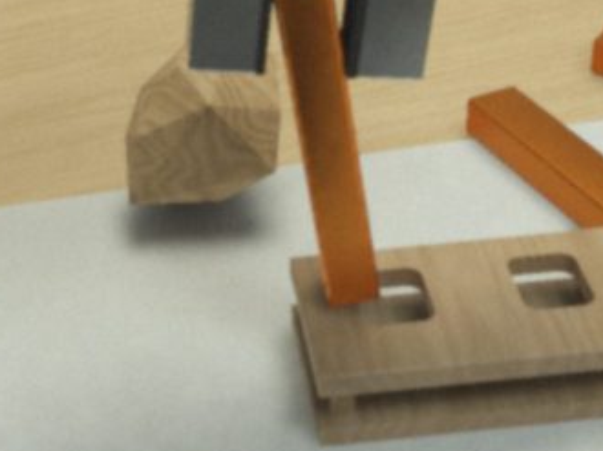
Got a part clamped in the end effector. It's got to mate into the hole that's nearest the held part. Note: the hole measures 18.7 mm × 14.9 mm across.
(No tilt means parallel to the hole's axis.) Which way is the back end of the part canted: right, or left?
It's canted left.
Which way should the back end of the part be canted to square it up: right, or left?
It should be canted right.
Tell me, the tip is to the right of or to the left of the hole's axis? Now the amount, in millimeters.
left, 8.6 mm
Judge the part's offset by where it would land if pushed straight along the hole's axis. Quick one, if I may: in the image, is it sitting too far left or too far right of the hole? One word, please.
left
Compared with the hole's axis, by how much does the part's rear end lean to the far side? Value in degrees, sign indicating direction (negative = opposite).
-1
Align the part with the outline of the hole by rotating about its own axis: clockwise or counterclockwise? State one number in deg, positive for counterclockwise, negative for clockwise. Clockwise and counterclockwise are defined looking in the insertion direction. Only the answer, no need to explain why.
+3
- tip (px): [351, 284]
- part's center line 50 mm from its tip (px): [316, 75]
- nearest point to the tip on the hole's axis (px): [393, 287]
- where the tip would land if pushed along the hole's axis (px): [351, 292]
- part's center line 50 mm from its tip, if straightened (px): [352, 70]
